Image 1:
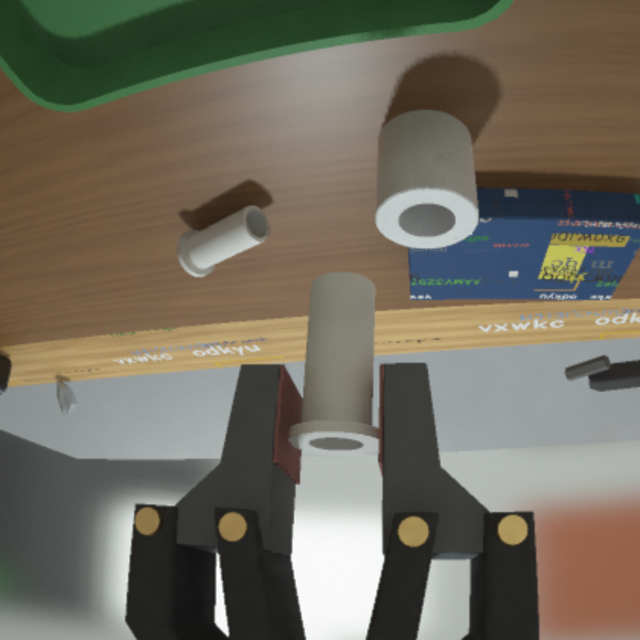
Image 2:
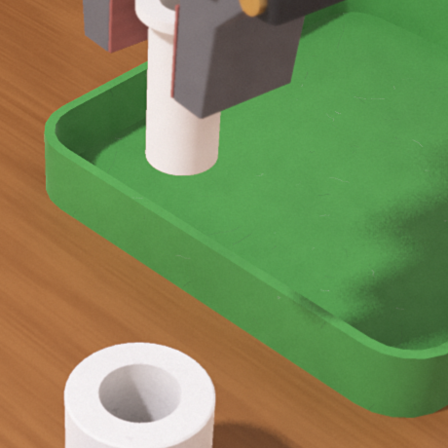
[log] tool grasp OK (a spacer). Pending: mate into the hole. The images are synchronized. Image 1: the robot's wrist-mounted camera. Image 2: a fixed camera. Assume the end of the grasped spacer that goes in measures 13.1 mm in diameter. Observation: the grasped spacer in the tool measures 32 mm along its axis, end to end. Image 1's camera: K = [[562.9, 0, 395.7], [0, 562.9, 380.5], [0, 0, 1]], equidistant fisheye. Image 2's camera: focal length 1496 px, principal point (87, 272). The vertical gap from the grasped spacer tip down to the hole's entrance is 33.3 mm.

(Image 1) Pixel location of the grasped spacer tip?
(343, 288)
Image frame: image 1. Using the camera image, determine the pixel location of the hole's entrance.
(427, 221)
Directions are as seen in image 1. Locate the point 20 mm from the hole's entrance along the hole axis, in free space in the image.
(428, 285)
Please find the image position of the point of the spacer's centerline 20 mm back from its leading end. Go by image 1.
(338, 381)
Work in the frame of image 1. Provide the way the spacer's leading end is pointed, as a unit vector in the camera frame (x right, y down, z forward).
[0.01, -0.94, 0.35]
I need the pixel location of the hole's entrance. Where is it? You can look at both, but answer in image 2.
(139, 392)
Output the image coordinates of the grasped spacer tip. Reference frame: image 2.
(181, 153)
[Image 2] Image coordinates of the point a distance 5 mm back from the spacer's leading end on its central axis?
(182, 131)
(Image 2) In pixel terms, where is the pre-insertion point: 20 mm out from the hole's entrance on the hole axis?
(141, 311)
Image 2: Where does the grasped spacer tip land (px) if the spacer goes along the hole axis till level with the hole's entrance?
(175, 292)
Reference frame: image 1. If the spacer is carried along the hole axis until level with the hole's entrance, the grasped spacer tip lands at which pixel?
(350, 165)
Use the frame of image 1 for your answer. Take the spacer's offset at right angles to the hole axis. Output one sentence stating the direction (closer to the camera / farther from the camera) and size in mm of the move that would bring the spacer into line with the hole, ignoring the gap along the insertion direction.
Move it 22 mm farther from the camera.
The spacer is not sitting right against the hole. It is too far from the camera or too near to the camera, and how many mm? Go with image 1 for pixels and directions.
Too near to the camera, by 22 mm.
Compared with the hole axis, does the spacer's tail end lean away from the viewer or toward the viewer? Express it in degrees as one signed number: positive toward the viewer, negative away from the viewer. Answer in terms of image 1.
0
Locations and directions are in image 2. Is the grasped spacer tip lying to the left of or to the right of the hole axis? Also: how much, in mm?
6 mm right
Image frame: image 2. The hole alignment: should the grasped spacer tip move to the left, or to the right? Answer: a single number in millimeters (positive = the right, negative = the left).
-6
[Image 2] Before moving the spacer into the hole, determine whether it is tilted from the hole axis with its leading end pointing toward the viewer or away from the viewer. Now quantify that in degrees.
0 degrees
